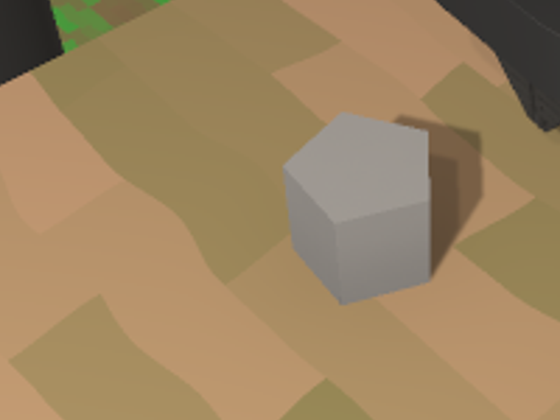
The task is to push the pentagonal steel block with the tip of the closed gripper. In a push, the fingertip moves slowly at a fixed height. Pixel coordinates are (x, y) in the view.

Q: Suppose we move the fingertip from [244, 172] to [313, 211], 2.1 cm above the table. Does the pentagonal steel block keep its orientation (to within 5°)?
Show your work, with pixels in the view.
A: In the view, it goes mostly right.
The center of mass is at [365, 208].
The push's line passes below the center of mass.
Pushing right, below the center of mass, turns it counterclockwise.
Answer: No
